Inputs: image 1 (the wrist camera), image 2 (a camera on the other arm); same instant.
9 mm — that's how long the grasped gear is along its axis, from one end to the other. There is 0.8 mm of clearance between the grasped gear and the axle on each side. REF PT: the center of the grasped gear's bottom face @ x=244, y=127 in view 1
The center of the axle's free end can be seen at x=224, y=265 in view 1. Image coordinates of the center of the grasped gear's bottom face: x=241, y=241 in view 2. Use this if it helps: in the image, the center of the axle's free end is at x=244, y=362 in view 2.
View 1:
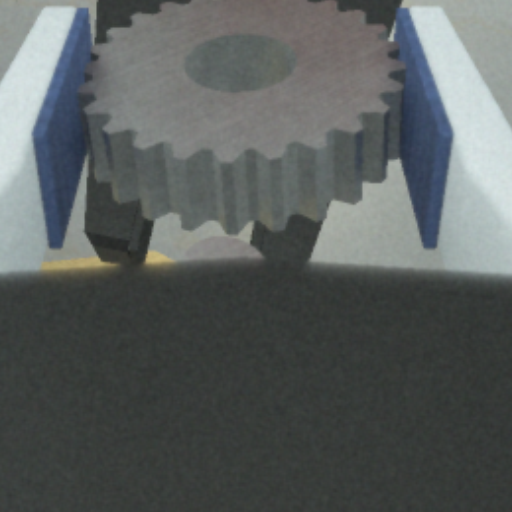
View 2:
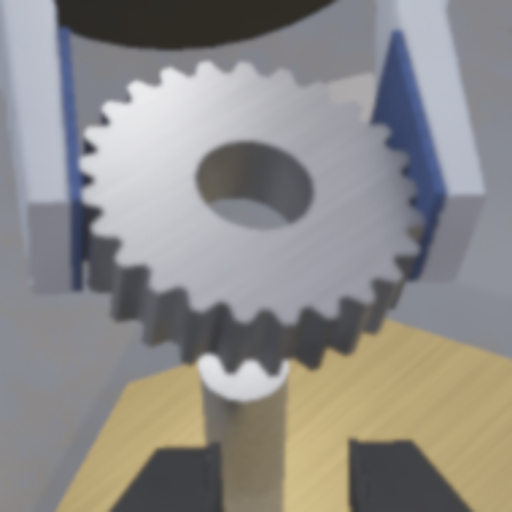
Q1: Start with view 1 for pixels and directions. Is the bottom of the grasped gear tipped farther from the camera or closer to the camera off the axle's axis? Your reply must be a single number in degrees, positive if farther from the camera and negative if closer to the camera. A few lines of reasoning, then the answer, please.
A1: If it were straight, the grasped gear would be seen about 55° from end-on
It's seen about 55° from end-on
Its tail end leans 55 - 55 = 0°
=> 0
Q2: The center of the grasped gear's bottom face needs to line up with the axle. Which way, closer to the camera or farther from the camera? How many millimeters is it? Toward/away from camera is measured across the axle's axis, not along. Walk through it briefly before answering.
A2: View 1: bottom at x=244, y=127, axle at x=224, y=265
View 2: bottom at x=241, y=241, axle at x=244, y=362
Let g be the gap along the axis, d the offset away from view 1's camera, and s the offset to the right in view 1
s ≈ 0.0 mm
In view 1 it looks 16.3 mm out along the axis: 0.72 g + 0.69 d = 16.3
In view 2 it looks 13.5 mm out along the axis: 0.58 g - 0.81 d - 0.02 s = 13.5
Solving: g = 22.9 mm, d = -0.3 mm
=> 0.3 mm farther
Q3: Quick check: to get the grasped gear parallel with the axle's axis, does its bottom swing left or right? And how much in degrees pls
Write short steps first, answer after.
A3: Bottom at x=244, y=127
10 mm back along its center line: x=240, y=55
If it were straight, that would be at x=254, y=55
The difference has a component of 14.3 px left
At about 8.77 px/mm, that's 14.3 / 8.77 = 1.6 mm
Its tail end leans asin(1.6 / 10) = 9° that way, so its bottom points right
=> 9 degrees left
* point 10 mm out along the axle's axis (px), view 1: x=232, y=208
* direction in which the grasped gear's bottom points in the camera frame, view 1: [0.05, 0.87, 0.50]
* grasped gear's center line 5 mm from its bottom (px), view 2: x=248, y=211
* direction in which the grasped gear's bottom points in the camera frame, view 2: [-0.17, 0.53, 0.83]
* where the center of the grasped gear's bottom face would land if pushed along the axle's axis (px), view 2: x=243, y=360
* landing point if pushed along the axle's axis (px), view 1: x=224, y=267
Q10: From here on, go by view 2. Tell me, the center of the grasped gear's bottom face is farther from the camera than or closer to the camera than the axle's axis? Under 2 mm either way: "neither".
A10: neither
